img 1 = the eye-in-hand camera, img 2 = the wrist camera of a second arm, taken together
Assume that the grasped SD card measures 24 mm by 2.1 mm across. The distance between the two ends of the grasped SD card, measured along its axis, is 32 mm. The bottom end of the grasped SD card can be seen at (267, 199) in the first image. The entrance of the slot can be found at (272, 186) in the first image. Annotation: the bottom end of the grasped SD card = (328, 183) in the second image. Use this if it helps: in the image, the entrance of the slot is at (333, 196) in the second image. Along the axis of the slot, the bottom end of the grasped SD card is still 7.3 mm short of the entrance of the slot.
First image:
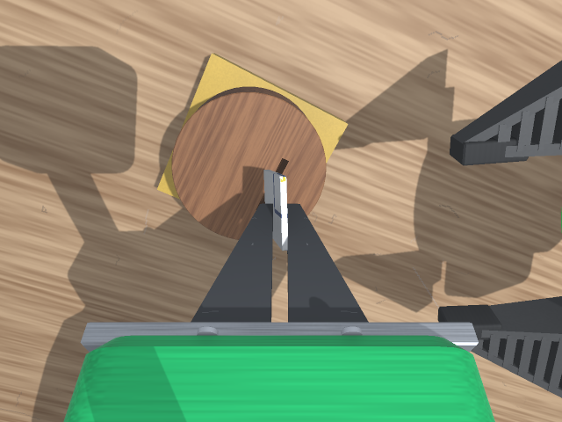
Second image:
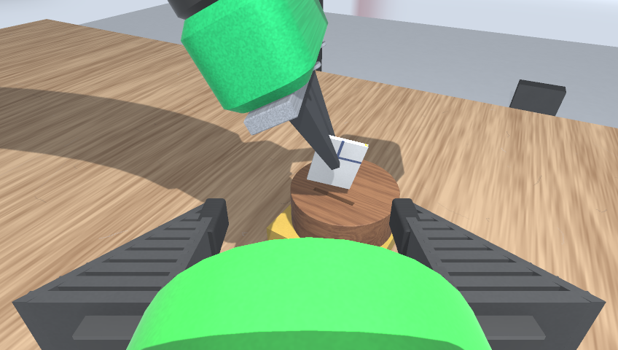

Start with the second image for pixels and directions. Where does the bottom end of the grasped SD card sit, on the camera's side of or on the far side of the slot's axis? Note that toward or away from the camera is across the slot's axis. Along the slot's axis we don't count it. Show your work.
The second image: leading end at (328, 183), slot at (333, 196)
The first image: leading end at (267, 199), slot at (272, 186)
Let g be the gap along the axis, d the offset away from the second image's camera, and s the offset to the right in the second image
s ≈ -3.2 mm
In the second image it looks 6.9 mm out along the axis: 0.76 g + 0.65 d + 0.01 s = 6.9
In the first image it looks -2.4 mm across the axis (right is positive): -1.0 d + 0.07 s = -2.4
Solving: g = 7.3 mm, d = 2.2 mm
=> far side
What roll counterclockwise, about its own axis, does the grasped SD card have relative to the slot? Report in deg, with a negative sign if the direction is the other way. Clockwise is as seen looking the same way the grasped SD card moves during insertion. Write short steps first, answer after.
Across its leading end, its midline runs from (306, 178) to (349, 188)
Matched to the slot, that would run from (310, 171) to (346, 194)
So it's rolled about 27° counterclockwise
=> 27
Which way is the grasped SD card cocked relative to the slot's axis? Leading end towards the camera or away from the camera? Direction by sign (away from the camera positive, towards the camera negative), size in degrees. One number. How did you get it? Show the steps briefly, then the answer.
Leading end at (328, 183)
30 mm back along its center line: (343, 142)
If it were straight, that would be at (330, 135)
The difference has a component of 4.8 px towards the camera
At about 1.06 px/mm, that's 4.8 / 1.06 = 4.5 mm
Its tail end leans asin(4.5 / 30) = 9° that way, so its leading end points away from the camera
=> 9
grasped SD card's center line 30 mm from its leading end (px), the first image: (283, 213)
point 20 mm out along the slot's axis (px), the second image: (335, 166)
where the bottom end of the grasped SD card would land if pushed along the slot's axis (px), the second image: (327, 193)
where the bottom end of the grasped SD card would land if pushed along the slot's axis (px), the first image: (266, 193)
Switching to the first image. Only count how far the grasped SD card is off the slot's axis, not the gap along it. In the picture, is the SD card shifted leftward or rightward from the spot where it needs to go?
It's shifted leftward.
